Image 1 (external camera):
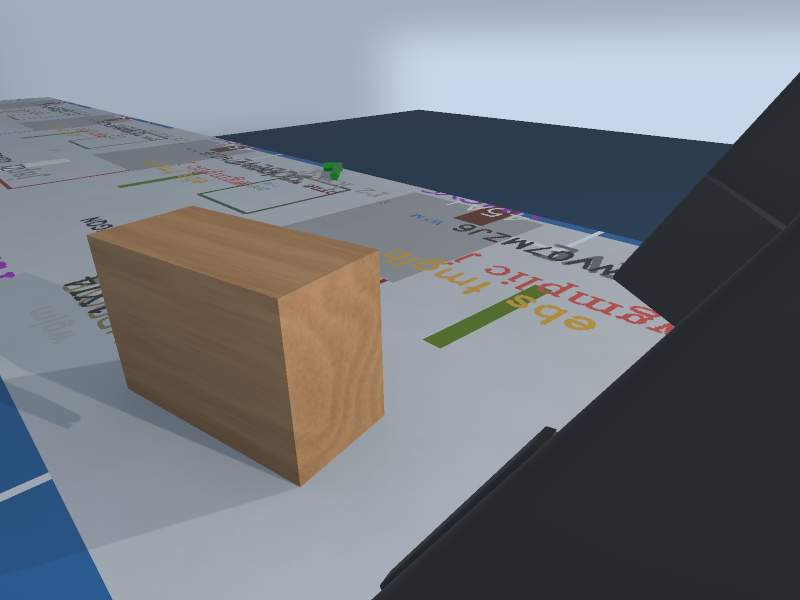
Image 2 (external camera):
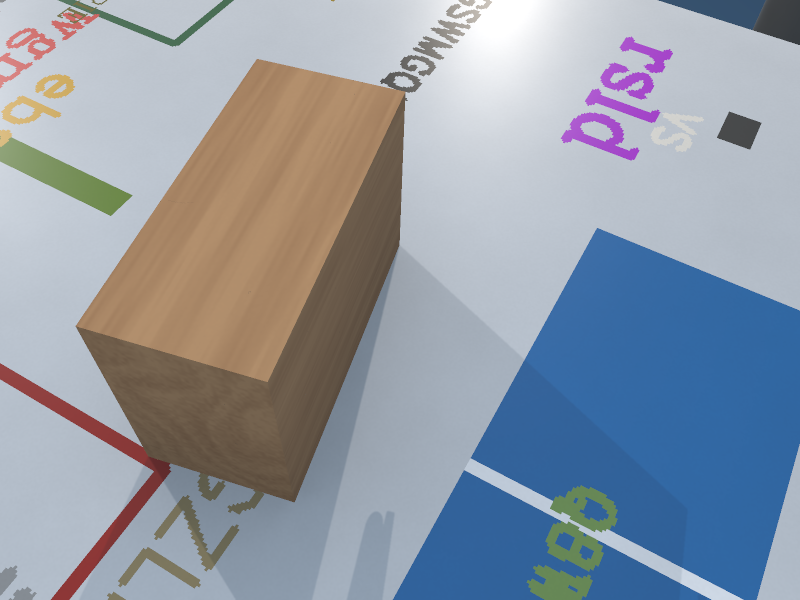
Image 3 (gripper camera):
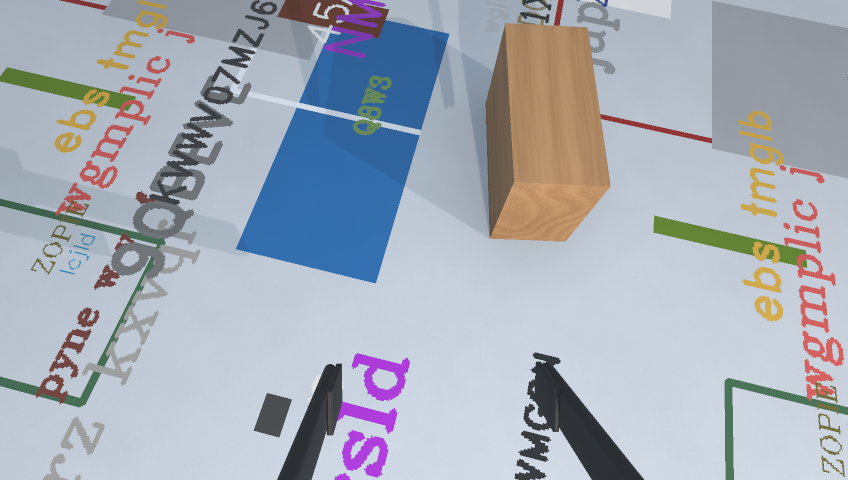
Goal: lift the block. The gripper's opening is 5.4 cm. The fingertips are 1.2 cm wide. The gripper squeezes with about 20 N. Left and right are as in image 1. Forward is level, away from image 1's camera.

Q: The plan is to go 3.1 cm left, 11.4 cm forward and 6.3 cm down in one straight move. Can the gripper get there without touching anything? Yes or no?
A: No
